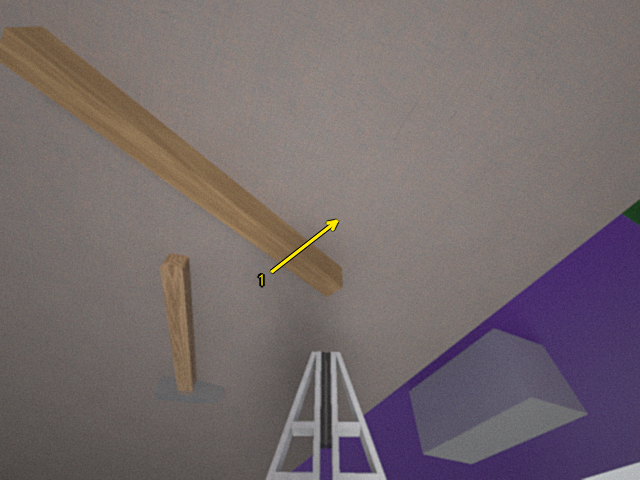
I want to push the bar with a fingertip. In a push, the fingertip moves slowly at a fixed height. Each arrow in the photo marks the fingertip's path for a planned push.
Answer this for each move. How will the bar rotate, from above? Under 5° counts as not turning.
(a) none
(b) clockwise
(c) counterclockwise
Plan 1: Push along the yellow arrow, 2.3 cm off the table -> c
